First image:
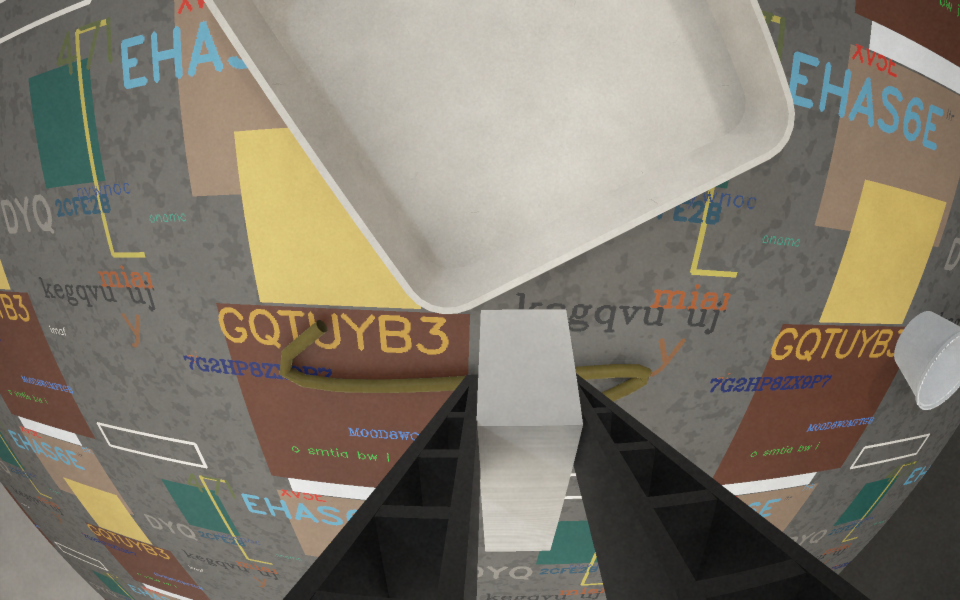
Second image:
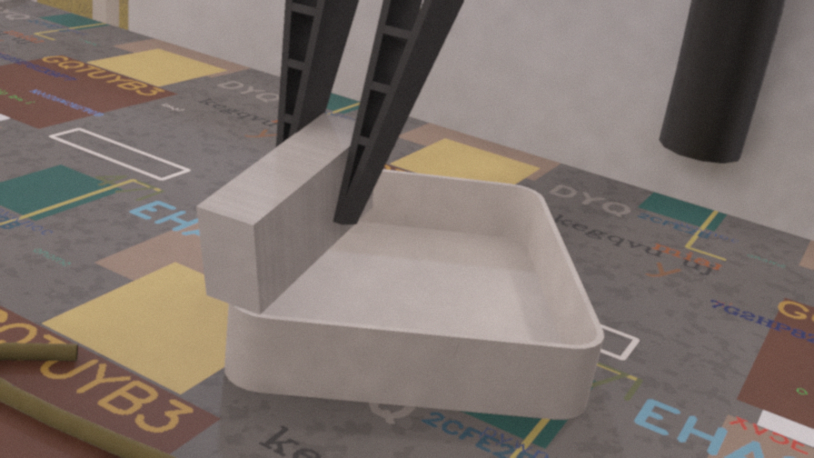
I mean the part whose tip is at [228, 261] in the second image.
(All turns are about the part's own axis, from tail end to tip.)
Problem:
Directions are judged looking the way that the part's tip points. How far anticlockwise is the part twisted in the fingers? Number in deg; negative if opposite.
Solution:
-1
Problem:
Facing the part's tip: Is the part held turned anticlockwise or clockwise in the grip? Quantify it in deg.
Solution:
Anticlockwise, 1 degree
